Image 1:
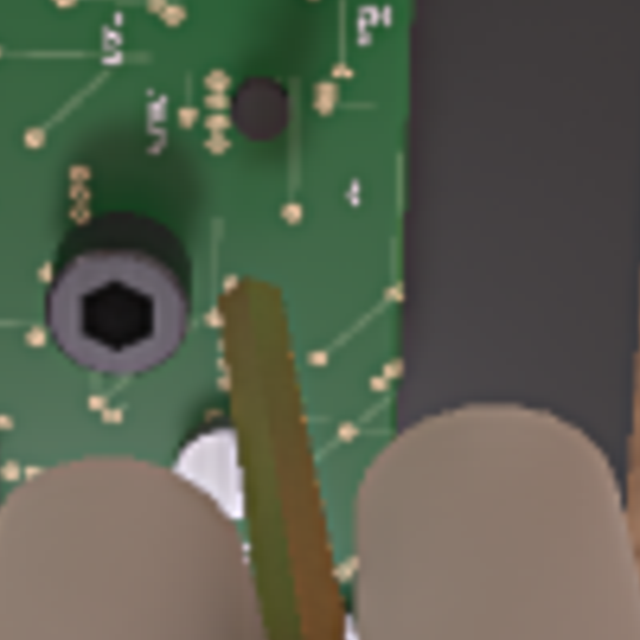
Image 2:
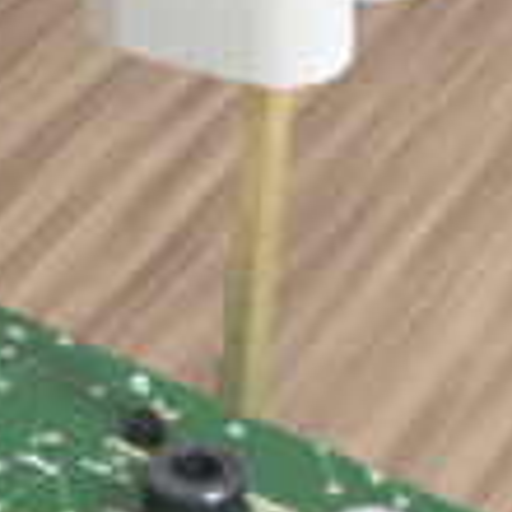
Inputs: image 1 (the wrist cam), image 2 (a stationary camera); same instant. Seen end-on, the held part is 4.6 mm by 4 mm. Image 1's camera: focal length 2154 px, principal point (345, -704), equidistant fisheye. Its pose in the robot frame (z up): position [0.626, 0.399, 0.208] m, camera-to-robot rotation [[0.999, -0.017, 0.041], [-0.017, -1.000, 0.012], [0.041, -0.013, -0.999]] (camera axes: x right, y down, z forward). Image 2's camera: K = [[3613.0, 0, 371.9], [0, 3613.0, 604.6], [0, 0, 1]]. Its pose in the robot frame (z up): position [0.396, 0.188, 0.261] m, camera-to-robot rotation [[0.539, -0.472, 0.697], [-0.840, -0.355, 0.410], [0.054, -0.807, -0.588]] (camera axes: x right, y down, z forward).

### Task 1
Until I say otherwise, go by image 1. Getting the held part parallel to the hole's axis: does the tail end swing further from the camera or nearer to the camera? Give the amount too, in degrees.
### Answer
0°

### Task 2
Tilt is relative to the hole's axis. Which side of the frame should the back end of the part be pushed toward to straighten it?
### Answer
Left

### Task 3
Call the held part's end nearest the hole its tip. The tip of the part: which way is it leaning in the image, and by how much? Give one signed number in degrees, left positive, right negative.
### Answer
4°

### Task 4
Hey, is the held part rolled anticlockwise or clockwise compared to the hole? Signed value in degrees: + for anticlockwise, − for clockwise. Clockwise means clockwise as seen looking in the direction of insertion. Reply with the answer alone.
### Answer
11

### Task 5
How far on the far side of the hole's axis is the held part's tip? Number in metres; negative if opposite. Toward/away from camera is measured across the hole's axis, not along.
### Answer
-0.0021
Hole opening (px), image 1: (116, 316)
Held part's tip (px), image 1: (251, 305)
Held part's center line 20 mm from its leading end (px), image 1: (276, 464)
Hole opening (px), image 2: (195, 467)
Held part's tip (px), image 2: (238, 409)
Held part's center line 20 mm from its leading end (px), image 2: (256, 210)
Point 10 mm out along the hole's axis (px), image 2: (198, 371)
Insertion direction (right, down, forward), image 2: [-0.05, 0.81, 0.59]
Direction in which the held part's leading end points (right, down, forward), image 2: [-0.10, 0.83, 0.54]
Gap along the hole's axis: 0.0012 m
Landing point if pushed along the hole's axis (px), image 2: (238, 420)
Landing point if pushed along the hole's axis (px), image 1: (251, 297)
